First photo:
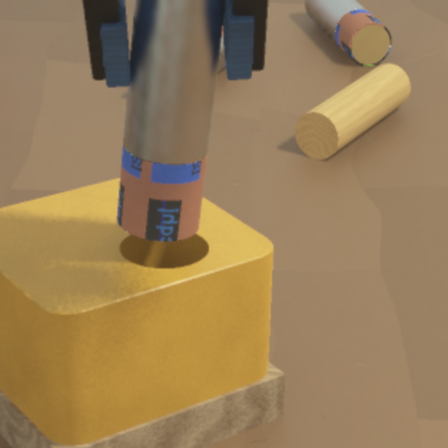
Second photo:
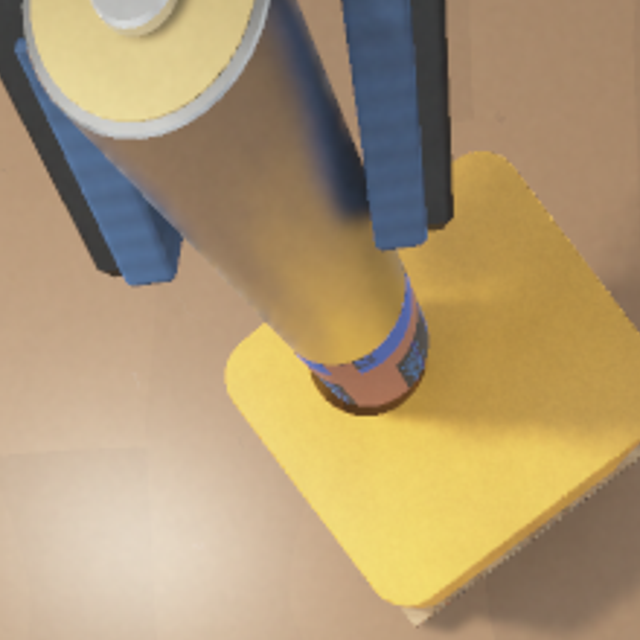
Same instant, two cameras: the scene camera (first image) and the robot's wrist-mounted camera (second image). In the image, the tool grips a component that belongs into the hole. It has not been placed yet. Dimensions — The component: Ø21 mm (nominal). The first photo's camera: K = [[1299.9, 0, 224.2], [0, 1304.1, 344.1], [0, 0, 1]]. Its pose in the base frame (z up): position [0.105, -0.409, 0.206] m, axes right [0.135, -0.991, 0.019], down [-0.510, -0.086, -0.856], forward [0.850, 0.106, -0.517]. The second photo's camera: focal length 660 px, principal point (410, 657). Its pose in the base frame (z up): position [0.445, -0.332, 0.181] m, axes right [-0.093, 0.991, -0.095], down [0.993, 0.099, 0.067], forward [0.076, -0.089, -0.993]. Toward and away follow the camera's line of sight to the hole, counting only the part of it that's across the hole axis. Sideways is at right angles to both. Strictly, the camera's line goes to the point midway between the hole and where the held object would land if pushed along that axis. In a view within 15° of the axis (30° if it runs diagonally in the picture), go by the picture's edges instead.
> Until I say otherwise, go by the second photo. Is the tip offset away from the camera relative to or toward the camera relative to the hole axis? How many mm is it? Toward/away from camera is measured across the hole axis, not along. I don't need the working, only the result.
Toward, 1.7 mm
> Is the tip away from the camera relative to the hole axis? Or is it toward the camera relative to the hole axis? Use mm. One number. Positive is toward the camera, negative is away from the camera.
1.7
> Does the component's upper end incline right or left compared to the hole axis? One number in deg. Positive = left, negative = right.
5
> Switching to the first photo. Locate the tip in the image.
(157, 223)
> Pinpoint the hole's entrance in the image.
(164, 247)
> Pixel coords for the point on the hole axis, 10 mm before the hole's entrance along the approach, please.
(164, 212)
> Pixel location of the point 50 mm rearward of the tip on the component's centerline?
(177, 31)
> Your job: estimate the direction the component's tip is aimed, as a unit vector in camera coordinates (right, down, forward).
[-0.12, 0.85, 0.51]
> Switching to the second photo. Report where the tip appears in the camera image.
(371, 346)
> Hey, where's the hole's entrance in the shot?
(367, 354)
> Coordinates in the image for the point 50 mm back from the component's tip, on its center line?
(252, 162)
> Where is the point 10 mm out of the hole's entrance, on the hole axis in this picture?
(358, 331)
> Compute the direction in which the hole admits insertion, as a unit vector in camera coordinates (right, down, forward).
[0.10, -0.07, 0.99]
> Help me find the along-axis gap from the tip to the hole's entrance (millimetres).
6.2 mm
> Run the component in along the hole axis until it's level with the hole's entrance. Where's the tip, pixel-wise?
(376, 359)
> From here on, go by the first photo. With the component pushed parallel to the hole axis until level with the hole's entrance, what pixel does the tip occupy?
(158, 245)
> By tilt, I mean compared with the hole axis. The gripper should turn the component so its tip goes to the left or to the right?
So the tip goes to the right.
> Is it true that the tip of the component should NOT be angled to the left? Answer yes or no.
yes
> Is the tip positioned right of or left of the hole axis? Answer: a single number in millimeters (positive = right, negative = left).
-1.6
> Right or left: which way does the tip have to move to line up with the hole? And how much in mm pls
Right, 1.6 mm
